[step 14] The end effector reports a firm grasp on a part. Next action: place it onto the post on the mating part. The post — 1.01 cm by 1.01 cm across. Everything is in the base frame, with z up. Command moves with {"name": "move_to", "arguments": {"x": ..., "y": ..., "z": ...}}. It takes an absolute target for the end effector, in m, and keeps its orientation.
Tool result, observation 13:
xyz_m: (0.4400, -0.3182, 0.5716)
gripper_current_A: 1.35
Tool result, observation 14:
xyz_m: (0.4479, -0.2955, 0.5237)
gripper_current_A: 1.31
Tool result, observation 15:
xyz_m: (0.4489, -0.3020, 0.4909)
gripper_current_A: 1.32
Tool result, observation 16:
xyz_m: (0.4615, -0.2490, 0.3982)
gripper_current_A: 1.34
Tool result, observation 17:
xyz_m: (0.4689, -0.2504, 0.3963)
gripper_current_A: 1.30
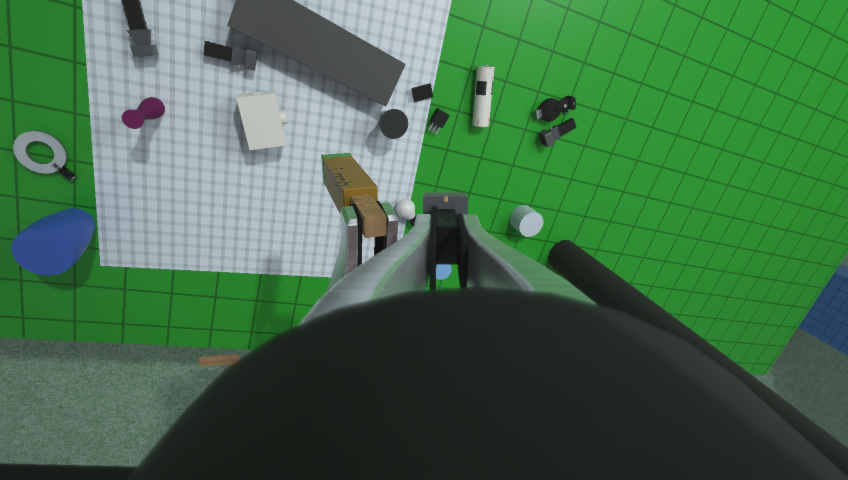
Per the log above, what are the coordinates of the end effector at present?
(0.4689, -0.2504, 0.3963)

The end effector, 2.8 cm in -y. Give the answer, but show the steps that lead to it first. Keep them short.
Now at (0.4689, -0.2504, 0.3963)
Move by (0.0000, -0.0280, 0.0000)
x: 0.4689 + 0.0000 = 0.4689
y: -0.2504 - 0.0280 = -0.2784
z: 0.3963 + 0.0000 = 0.3963
Final answer: {"name": "move_to", "arguments": {"x": 0.4689, "y": -0.2784, "z": 0.3963}}
